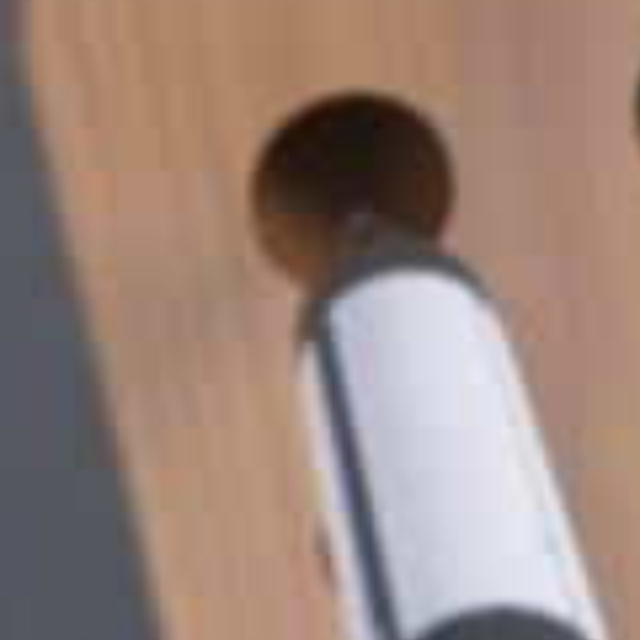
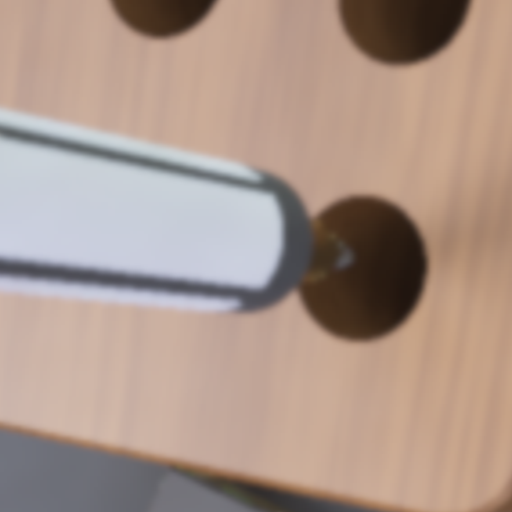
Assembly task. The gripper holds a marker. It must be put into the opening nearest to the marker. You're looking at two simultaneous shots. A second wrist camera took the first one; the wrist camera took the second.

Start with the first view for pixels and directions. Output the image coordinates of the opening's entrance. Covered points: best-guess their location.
[351, 195]
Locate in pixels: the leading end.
[362, 220]
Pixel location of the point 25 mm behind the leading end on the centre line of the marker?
[404, 378]
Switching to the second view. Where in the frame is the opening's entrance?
[360, 268]
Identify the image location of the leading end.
[346, 257]
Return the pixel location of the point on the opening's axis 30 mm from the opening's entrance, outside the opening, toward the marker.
[196, 243]
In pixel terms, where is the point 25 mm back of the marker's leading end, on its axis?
[209, 235]
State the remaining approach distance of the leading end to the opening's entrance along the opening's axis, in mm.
2.5 mm
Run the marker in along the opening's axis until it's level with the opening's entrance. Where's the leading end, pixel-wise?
[358, 259]
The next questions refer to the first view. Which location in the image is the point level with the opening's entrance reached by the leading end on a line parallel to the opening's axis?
[359, 206]
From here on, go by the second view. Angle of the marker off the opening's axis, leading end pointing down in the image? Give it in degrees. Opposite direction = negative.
0
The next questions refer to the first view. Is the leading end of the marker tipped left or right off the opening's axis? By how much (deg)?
0°
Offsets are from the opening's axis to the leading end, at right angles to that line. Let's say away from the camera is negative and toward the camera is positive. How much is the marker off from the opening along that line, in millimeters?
-0.8 mm
